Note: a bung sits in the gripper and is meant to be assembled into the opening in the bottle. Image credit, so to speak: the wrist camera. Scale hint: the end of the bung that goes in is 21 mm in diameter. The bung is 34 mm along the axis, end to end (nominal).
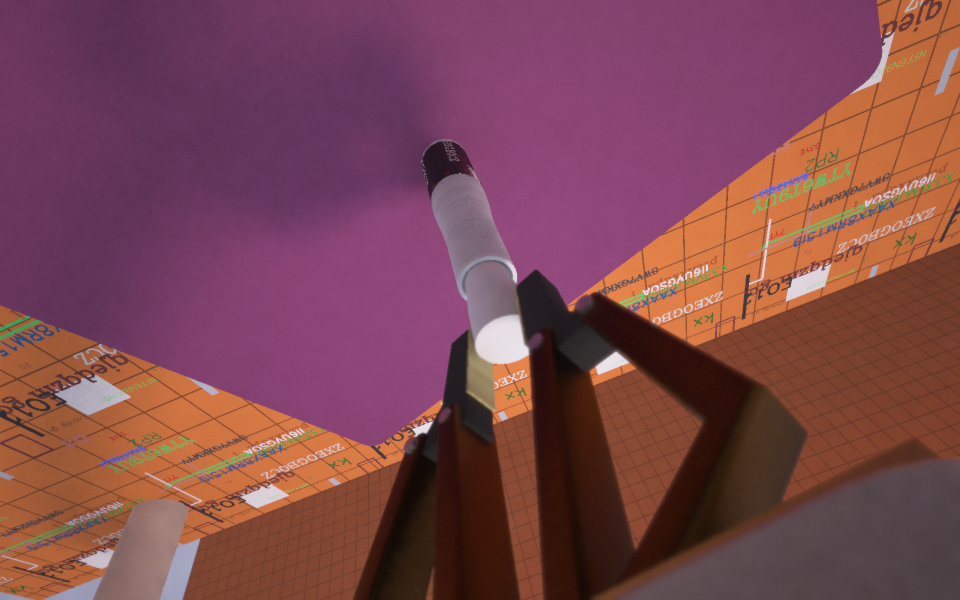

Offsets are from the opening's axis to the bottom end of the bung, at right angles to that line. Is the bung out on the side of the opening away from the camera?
No
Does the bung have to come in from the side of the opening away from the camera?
No
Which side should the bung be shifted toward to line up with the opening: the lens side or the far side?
the far side
